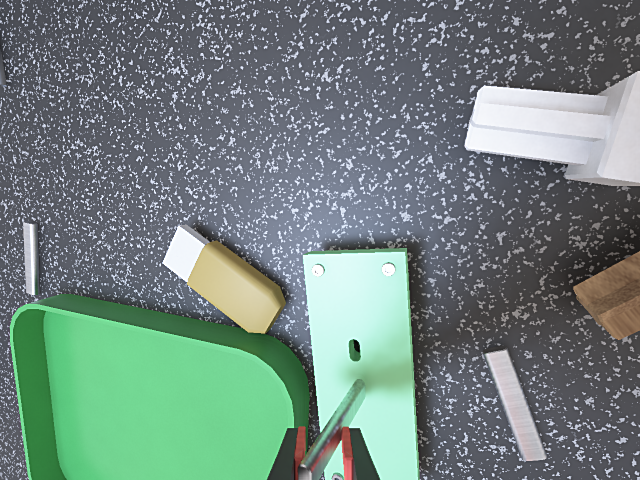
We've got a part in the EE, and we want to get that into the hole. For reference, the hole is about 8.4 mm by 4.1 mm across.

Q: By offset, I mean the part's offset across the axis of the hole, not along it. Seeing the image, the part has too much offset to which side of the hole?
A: The right

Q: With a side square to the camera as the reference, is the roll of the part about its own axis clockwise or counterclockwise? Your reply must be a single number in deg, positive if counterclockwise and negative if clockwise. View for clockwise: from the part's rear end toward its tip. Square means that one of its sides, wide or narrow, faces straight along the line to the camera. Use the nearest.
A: 28

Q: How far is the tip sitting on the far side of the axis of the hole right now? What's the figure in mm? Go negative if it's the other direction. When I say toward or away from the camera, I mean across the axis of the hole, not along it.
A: 11

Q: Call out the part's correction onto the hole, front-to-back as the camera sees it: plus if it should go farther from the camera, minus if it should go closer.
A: -11 mm

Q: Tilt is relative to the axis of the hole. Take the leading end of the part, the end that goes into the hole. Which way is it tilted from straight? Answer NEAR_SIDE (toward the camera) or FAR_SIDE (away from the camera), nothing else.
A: NEAR_SIDE

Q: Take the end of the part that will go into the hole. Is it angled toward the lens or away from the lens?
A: Toward the lens

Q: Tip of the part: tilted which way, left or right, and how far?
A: 7° to the right

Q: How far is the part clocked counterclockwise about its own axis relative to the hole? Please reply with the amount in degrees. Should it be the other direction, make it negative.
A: -4
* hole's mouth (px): (354, 350)
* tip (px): (360, 389)
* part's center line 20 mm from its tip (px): (337, 425)
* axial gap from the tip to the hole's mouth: 2 mm
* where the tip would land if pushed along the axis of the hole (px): (361, 386)
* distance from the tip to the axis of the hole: 14 mm
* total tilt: 7°
